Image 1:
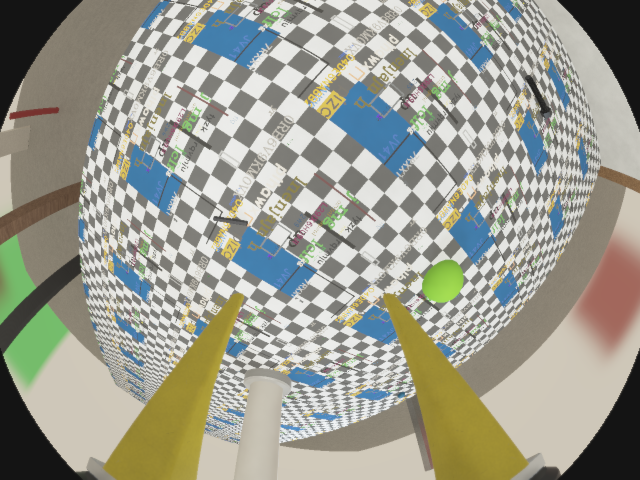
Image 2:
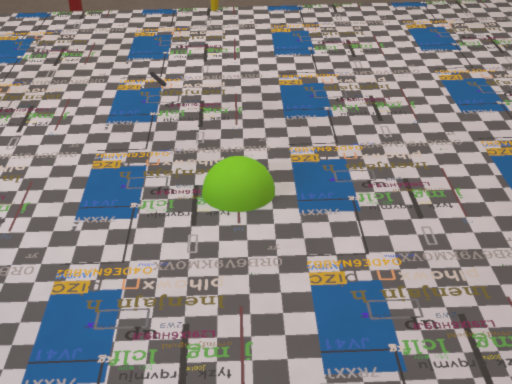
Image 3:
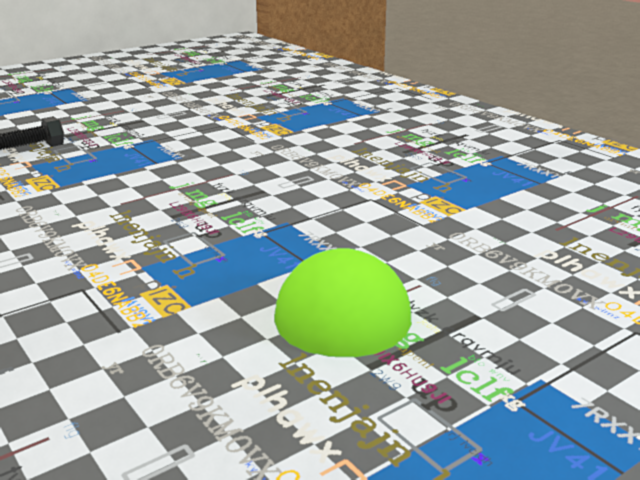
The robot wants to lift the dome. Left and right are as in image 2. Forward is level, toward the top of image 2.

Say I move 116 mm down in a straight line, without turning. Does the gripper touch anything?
Yes.
